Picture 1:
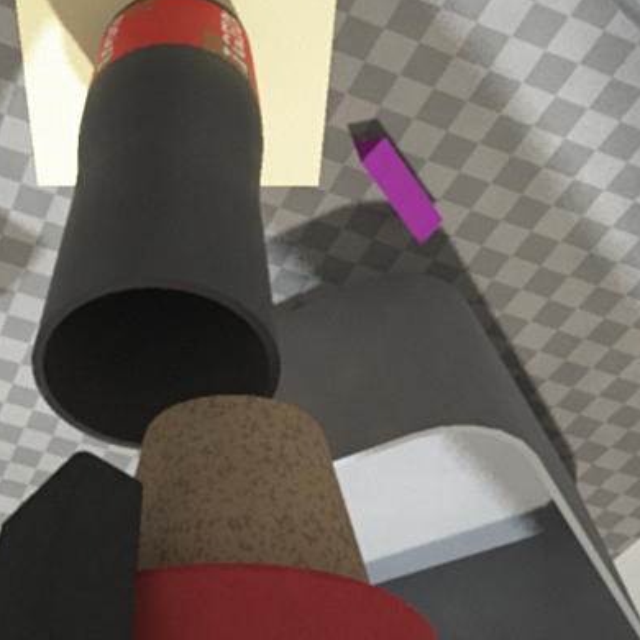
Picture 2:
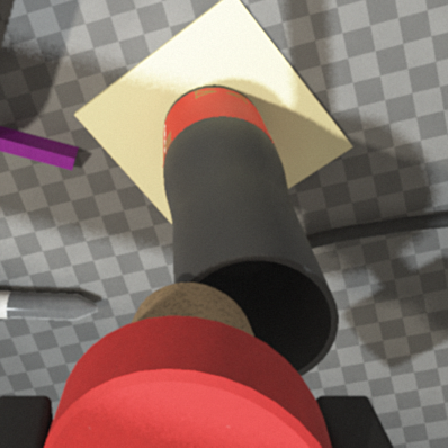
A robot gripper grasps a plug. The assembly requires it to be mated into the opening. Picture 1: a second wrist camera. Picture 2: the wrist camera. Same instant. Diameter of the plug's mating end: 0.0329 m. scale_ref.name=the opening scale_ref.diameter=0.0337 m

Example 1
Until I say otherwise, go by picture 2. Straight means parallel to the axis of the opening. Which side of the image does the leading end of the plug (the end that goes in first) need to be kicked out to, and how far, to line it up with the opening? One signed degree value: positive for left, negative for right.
3°
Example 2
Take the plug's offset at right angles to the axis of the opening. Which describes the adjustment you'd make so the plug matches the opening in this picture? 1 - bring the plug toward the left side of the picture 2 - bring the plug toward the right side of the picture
2
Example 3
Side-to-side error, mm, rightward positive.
-14.7 mm
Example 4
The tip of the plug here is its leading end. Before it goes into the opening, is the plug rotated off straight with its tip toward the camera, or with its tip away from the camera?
It's rotated with its tip away from the camera.
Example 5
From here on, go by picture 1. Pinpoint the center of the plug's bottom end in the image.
[234, 443]
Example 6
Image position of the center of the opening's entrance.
[155, 371]
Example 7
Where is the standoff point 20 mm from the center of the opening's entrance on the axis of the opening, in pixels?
[146, 513]
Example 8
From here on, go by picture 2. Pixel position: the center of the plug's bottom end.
[191, 338]
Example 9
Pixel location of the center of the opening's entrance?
[255, 323]
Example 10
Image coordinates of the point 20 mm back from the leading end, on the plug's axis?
[188, 421]
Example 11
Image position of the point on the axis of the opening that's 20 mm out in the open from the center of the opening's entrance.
[275, 411]
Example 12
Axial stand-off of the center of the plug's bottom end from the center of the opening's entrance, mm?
4.7 mm
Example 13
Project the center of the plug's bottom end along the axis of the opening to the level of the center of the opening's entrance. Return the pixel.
[190, 320]
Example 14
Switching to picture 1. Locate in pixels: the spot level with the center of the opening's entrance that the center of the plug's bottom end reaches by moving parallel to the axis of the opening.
[233, 414]
